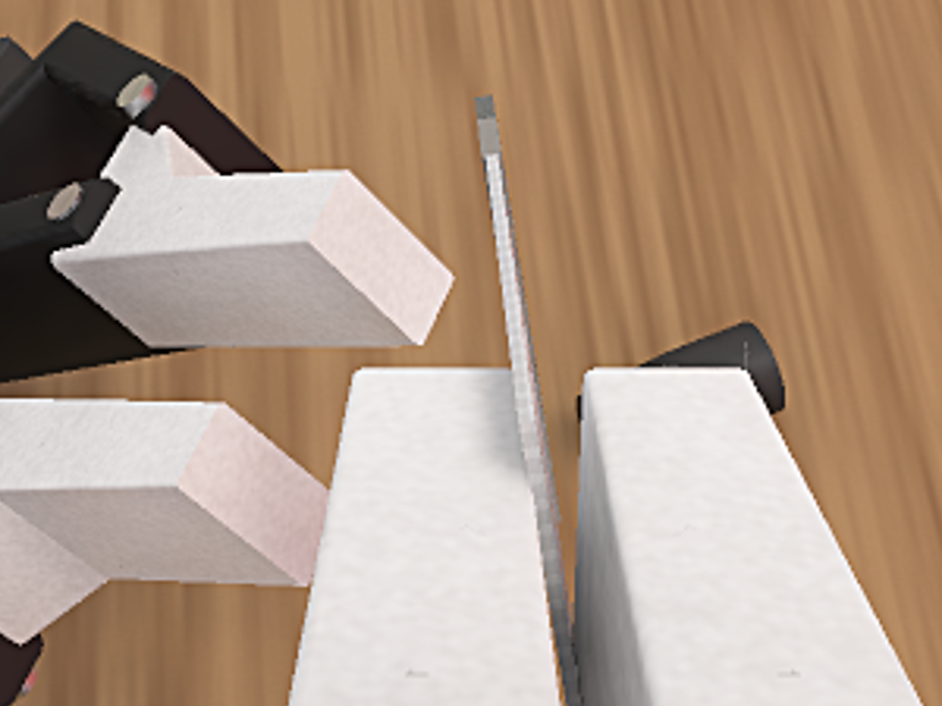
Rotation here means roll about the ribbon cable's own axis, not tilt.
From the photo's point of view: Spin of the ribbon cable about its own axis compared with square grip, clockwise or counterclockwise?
Counterclockwise
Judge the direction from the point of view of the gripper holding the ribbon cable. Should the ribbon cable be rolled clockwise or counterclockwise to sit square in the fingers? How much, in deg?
10° clockwise
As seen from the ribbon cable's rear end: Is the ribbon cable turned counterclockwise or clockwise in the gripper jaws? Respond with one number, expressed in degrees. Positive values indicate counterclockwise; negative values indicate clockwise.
+10
